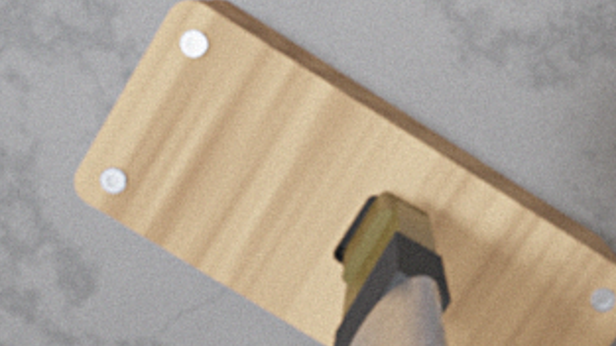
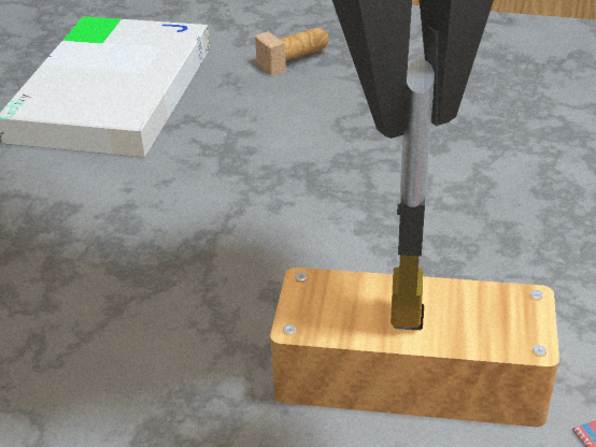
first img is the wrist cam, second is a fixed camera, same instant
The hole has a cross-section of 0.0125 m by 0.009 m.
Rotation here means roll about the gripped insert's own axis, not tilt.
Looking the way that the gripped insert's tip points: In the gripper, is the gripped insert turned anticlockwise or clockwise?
clockwise
